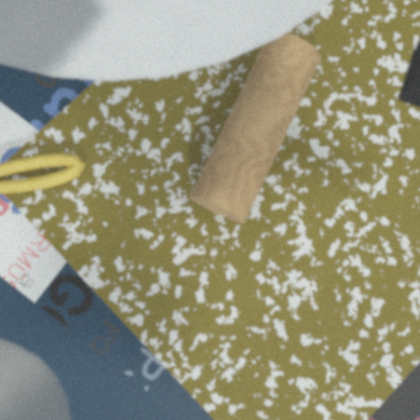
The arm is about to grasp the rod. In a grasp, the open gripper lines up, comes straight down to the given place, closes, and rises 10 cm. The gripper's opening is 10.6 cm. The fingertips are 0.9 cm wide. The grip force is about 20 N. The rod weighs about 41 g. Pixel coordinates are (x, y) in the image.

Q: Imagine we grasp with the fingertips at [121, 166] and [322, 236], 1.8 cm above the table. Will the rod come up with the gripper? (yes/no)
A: yes
